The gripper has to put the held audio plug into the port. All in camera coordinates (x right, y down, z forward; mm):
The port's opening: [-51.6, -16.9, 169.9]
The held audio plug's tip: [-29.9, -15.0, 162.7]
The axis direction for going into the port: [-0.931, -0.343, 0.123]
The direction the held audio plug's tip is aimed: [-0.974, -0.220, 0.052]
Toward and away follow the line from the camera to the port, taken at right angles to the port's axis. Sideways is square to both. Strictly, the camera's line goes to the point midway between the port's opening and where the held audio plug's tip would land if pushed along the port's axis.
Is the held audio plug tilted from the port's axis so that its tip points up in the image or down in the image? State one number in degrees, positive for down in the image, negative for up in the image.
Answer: +7
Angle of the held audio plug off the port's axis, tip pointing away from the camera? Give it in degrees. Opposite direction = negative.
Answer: -4
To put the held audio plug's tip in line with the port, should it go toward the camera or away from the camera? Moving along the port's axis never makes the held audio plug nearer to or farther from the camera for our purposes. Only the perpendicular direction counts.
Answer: away
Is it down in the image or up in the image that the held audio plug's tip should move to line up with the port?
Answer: down
